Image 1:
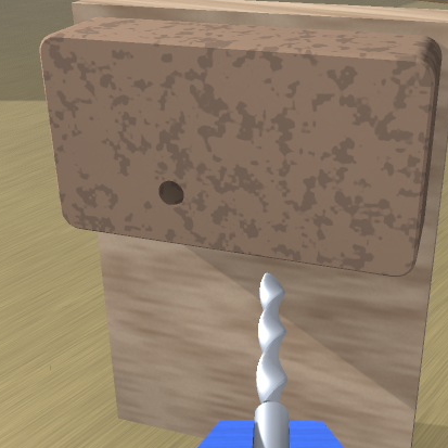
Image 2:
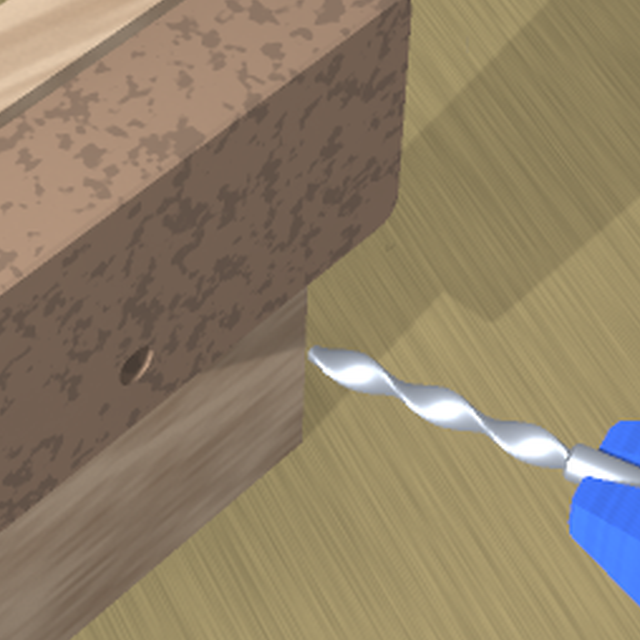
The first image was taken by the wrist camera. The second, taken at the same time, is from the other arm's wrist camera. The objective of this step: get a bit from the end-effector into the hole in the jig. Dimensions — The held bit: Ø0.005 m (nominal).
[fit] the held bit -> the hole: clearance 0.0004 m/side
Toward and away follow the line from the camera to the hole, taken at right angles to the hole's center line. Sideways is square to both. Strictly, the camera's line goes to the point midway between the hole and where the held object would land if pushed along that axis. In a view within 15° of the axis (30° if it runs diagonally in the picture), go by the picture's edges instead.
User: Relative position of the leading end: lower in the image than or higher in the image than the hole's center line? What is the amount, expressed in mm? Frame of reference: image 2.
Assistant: Higher, 15.2 mm
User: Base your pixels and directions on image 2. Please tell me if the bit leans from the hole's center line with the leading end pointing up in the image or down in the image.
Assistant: Down
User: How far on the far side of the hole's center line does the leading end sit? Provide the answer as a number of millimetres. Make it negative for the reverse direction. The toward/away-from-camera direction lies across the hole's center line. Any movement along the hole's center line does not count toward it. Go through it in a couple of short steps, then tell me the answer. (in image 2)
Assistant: Image 2: leading end at [314, 353], hole at [135, 365]
Image 1: leading end at [272, 282], hole at [171, 193]
Let g be the gap along the axis, d the offset away from image 2's camera, and s the offset downward in image 2
s ≈ -15.2 mm
In image 2 it looks 17.4 mm out along the axis: 0.89 g + 0.46 d + 0.01 s = 17.4
In image 1 it looks 26.1 mm across the axis (right is positive): 0.95 d - 0.31 s = 26.1
Solving: g = 8.1 mm, d = 22.5 mm
Answer: 22.5
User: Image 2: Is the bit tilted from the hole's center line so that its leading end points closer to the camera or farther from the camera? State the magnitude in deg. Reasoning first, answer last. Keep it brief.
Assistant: If it were straight, the bit would be seen about 66° from end-on
It's seen about 74° from end-on
Its tail end leans 74 - 66 = 8° farther from the camera, so its leading end points closer to the camera
Answer: Closer, 8°
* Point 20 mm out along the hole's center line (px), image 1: [127, 237]
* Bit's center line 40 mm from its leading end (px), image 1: [271, 431]
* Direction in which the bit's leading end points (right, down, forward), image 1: [0.03, -0.41, 0.91]
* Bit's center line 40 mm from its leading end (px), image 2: [596, 471]
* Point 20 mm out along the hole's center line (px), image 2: [251, 457]
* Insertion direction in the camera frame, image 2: [-0.71, -0.50, 0.49]
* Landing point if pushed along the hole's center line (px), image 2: [268, 319]
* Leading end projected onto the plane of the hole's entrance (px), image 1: [283, 261]
